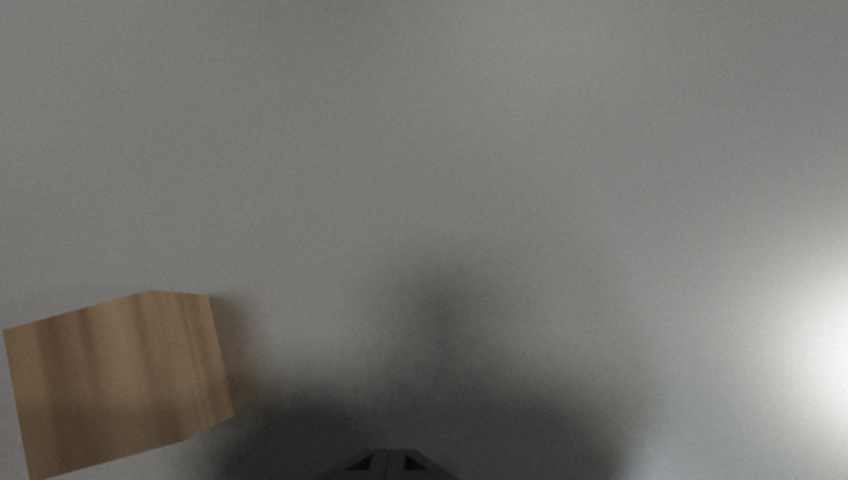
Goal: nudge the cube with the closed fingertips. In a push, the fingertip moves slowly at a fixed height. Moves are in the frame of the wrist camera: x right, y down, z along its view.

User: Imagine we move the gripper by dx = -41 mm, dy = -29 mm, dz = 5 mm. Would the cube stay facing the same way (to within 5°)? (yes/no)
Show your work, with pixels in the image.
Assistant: The push goes from (390, 460) to (180, 302).
In the image, it goes mostly left.
The center of mass is at (129, 377).
The push's line passes above the center of mass.
Pushing left, above the center of mass, turns it counterclockwise.
Answer: no

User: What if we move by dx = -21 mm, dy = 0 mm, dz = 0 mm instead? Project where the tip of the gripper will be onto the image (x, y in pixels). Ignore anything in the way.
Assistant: (275, 462)
